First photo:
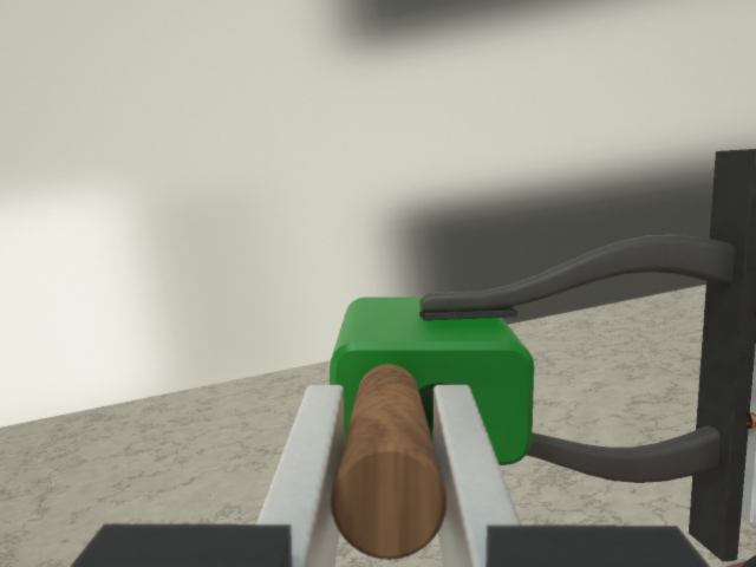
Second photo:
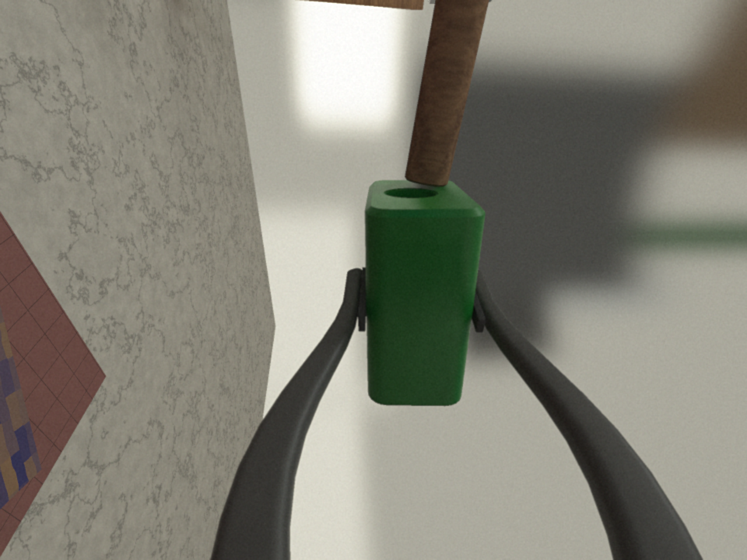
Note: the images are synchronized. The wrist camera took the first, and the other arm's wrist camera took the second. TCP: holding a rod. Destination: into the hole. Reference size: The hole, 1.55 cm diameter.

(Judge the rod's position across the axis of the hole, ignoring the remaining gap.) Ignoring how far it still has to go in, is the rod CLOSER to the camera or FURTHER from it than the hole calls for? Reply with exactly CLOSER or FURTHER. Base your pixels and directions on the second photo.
FURTHER
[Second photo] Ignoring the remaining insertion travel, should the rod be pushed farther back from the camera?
No.
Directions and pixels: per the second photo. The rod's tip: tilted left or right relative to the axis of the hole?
Left
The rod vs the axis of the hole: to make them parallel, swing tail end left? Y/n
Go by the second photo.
Yes
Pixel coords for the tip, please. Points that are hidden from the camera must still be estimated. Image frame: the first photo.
[388, 394]
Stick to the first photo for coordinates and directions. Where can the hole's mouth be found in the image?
[438, 415]
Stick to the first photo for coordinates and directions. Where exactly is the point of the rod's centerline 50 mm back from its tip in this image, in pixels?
[388, 445]
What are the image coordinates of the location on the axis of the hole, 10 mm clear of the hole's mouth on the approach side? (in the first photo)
[442, 431]
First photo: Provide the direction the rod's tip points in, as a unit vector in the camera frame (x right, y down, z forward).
[0.01, -0.01, 1.00]
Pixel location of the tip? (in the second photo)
[425, 182]
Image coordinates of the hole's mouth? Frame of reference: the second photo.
[410, 192]
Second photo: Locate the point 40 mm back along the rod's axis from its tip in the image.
[453, 42]
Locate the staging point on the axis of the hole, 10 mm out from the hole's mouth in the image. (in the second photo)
[412, 158]
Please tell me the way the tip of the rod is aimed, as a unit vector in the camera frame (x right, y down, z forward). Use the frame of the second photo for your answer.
[-0.14, 0.90, 0.42]
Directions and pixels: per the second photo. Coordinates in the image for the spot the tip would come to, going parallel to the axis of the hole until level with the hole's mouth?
[425, 185]
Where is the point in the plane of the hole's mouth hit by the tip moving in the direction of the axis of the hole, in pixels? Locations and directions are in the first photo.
[388, 392]
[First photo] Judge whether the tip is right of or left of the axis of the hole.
Left
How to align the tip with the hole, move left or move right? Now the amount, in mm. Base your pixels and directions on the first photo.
Right, 11.6 mm
